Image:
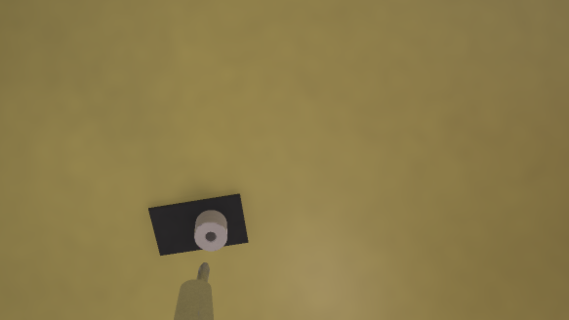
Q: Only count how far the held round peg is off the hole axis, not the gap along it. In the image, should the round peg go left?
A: No
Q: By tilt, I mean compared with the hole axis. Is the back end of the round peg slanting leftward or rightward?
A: It slants leftward.
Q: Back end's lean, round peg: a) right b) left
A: b
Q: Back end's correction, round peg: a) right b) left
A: a
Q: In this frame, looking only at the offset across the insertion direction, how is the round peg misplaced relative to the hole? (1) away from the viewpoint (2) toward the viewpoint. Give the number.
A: 1
